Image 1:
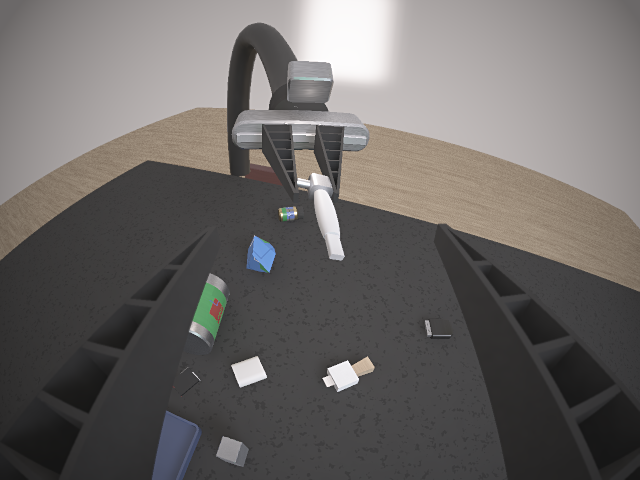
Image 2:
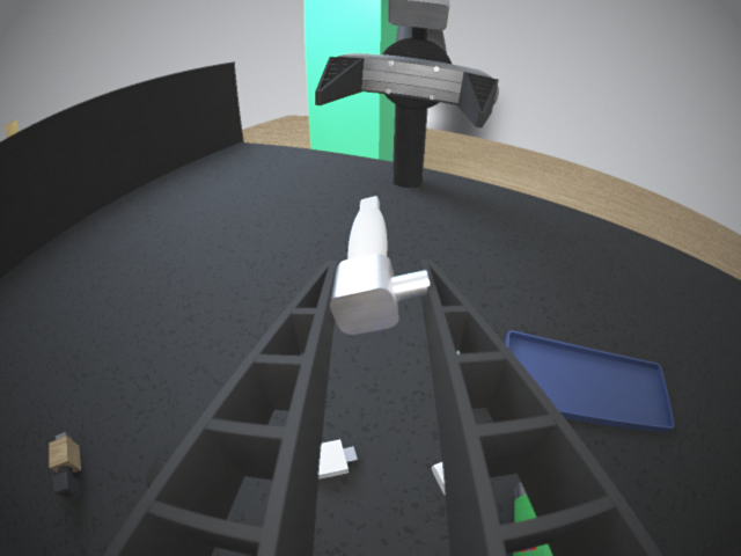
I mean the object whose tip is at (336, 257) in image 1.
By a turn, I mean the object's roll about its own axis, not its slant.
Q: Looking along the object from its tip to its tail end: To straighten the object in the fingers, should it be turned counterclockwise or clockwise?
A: counterclockwise
